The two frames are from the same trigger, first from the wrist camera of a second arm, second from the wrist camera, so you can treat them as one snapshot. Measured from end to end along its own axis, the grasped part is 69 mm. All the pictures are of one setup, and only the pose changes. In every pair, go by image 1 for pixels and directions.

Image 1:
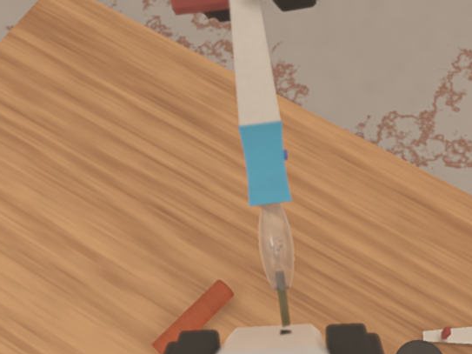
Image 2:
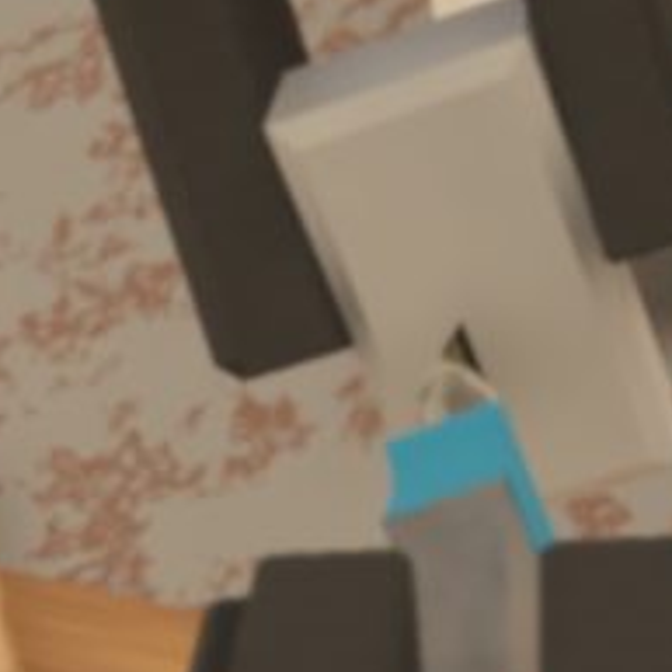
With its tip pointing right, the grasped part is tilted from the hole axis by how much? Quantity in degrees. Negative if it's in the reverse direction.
4.3

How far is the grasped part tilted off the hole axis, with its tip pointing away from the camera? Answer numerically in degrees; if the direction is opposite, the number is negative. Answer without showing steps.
3.8

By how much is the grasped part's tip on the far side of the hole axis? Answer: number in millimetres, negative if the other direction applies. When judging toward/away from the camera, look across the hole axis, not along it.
0

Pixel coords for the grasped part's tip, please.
(286, 323)

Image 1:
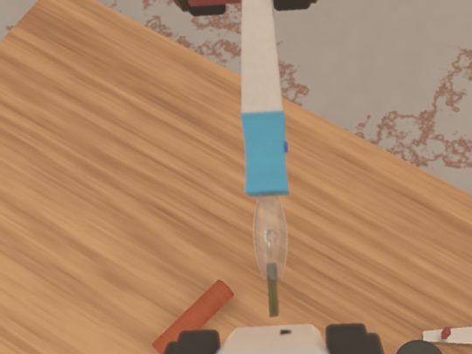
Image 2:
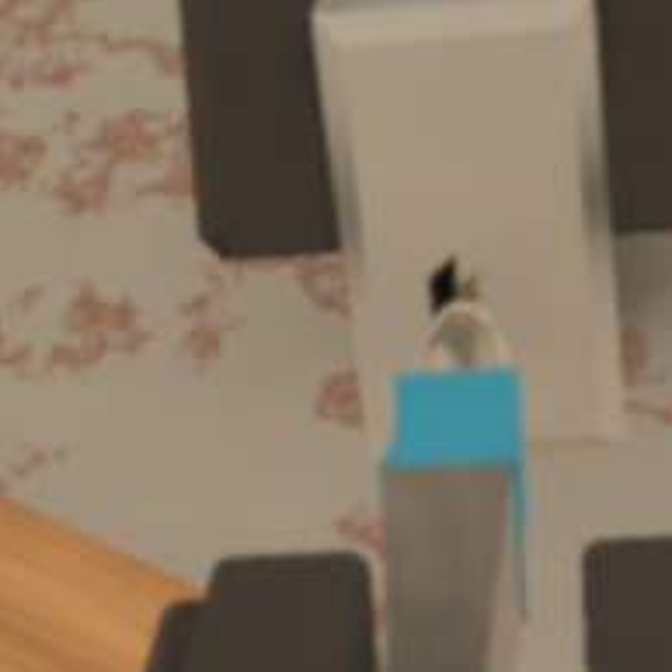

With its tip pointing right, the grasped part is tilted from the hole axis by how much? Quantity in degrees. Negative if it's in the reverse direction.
0.0

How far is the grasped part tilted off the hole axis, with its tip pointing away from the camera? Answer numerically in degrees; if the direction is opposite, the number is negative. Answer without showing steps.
0.0

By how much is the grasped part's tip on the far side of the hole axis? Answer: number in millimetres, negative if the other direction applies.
-1

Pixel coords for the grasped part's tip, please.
(274, 315)
